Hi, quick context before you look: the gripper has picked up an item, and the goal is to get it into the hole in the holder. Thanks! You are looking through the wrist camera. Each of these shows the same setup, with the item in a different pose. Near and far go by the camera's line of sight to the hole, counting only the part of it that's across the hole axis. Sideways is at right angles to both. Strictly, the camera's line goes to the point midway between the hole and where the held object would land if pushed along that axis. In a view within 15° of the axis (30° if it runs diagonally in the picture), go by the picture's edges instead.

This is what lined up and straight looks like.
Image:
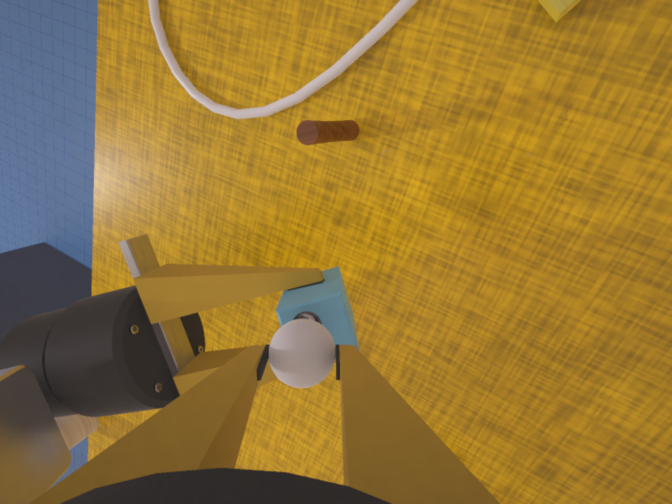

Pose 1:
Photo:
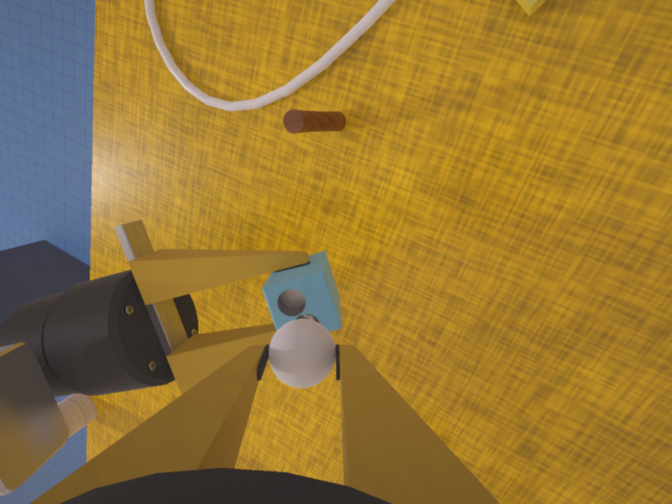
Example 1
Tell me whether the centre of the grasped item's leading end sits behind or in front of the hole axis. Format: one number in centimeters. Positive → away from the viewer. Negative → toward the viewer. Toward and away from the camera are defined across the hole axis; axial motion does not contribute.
0.49

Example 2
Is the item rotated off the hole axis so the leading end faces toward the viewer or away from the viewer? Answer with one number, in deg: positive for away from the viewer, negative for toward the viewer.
0.3

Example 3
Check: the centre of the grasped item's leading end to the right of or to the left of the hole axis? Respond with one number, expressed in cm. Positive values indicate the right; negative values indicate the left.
0.90

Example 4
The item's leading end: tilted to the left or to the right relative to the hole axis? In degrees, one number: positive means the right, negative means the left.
0.1

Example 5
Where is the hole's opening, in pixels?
(291, 302)

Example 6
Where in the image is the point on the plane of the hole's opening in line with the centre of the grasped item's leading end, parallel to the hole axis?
(308, 316)

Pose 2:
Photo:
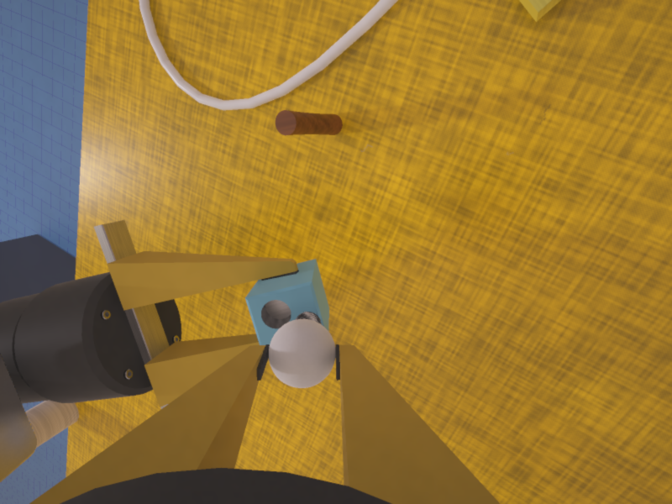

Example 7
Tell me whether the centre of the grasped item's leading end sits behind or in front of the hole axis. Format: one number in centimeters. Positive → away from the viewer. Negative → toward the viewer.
0.01

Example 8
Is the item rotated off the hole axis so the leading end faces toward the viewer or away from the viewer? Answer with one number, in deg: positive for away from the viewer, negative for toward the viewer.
-3.0

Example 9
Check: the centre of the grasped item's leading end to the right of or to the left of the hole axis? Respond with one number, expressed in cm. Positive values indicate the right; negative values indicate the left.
1.45

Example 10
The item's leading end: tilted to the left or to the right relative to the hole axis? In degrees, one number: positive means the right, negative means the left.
0.5

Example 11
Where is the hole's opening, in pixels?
(276, 314)

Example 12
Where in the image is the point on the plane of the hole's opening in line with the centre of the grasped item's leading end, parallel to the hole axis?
(308, 323)

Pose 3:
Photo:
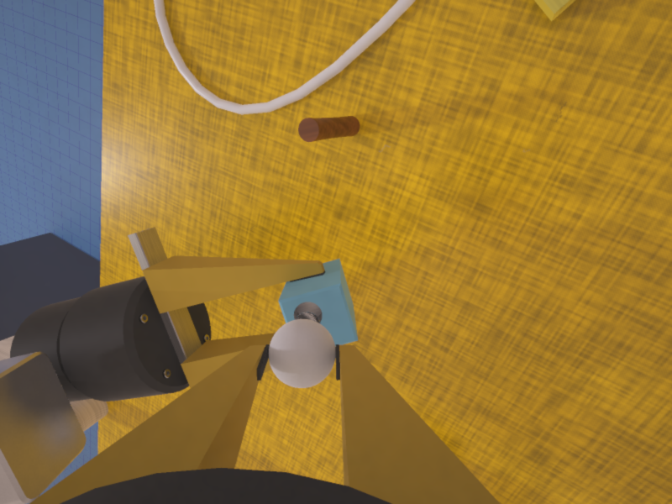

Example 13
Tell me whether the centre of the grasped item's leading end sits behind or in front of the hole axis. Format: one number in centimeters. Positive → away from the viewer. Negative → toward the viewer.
0.03

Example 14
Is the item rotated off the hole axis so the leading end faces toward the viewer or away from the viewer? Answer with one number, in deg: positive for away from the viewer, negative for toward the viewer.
-0.2

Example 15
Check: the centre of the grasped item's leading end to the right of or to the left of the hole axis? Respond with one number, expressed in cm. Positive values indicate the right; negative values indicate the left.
0.04

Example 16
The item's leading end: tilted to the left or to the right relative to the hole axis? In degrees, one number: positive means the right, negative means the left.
0.0

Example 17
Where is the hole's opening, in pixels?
(308, 315)

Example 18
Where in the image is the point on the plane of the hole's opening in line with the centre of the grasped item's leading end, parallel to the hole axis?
(308, 316)

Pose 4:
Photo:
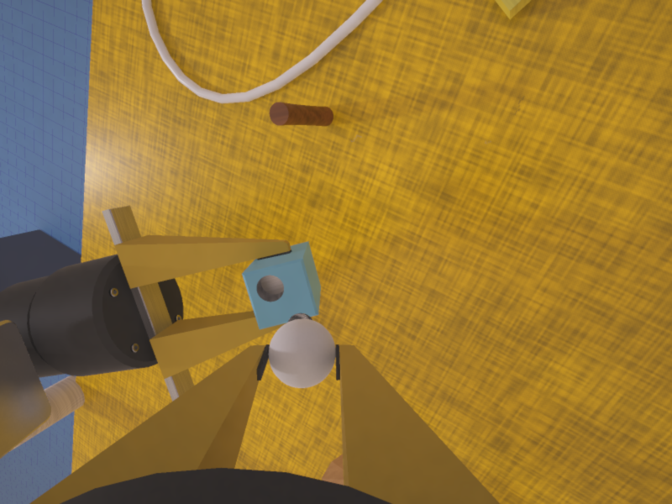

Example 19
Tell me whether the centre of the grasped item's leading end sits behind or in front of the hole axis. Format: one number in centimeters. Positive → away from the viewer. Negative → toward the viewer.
0.52

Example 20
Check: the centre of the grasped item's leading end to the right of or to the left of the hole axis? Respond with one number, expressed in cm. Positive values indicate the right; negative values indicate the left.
1.85

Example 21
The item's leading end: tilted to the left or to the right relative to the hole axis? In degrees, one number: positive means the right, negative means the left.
-5.8

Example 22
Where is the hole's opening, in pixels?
(270, 288)

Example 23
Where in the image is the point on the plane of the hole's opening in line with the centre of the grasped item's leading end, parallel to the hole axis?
(303, 310)

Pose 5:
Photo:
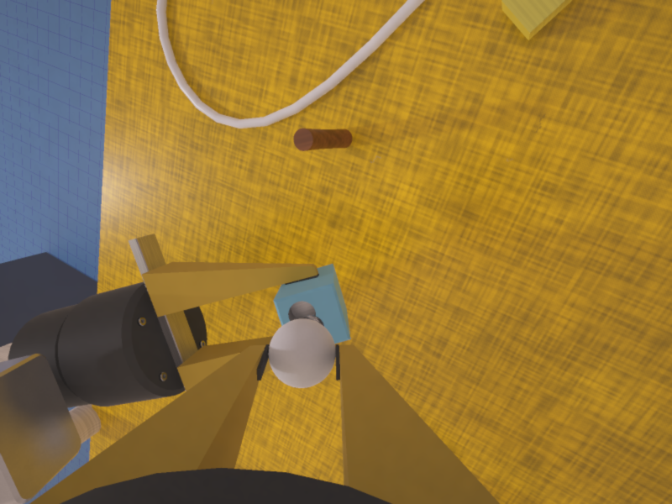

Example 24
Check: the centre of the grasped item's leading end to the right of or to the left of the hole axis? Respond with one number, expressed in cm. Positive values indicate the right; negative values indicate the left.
0.53

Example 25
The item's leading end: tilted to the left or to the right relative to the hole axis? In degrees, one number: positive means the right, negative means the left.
4.4

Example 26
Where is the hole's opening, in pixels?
(302, 314)

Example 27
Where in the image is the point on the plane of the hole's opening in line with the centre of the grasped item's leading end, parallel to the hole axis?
(313, 316)

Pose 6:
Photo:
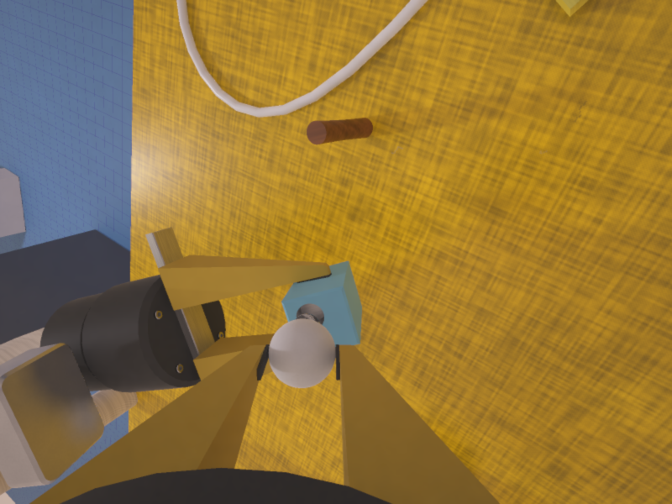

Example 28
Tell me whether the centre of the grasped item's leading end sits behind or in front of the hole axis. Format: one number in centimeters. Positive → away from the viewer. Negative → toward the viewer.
-0.01

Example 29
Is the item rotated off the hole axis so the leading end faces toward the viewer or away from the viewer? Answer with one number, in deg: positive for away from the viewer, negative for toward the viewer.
3.3

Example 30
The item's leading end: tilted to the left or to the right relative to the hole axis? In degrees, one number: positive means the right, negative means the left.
-4.6

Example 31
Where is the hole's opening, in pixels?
(310, 317)

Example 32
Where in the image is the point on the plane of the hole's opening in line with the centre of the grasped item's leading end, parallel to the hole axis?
(310, 316)

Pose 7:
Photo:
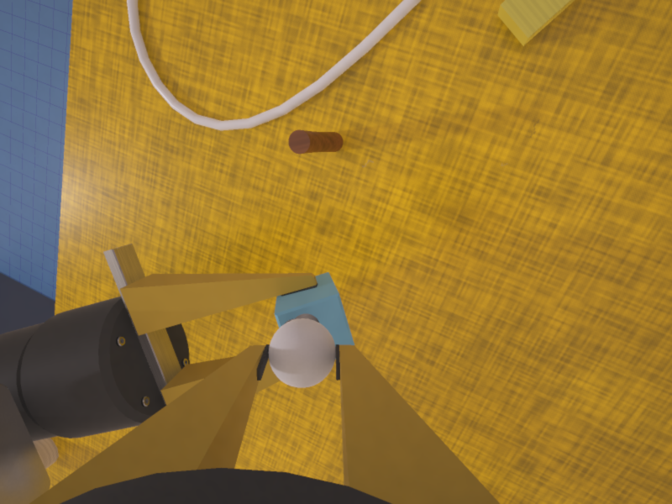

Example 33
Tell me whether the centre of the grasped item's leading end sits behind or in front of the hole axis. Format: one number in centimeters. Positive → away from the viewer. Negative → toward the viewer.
0.01

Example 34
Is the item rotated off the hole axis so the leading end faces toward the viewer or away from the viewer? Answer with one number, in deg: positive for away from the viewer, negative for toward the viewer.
2.4

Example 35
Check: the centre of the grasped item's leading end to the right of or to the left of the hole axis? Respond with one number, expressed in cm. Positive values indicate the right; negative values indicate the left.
-0.51

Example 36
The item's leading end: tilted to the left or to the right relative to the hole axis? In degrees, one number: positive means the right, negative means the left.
-6.1

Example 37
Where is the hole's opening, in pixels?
(305, 328)

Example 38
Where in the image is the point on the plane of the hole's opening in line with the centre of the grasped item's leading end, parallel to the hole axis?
(294, 329)
